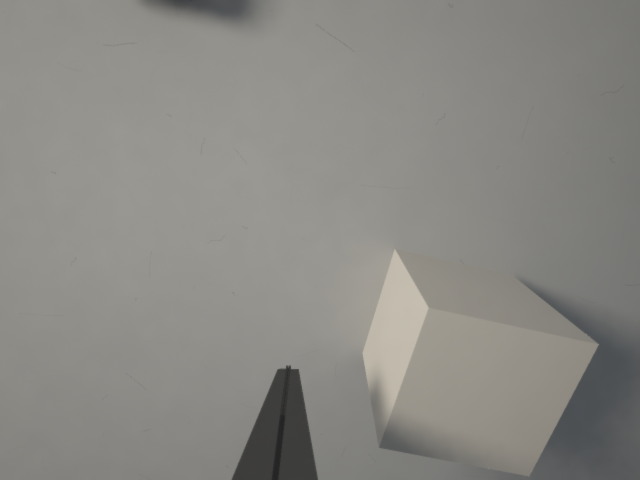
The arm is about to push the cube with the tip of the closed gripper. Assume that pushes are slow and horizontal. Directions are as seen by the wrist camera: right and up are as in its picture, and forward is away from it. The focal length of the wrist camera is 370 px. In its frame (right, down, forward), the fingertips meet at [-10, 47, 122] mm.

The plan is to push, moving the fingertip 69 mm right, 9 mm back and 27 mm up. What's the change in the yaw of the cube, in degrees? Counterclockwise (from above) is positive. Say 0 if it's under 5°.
-40
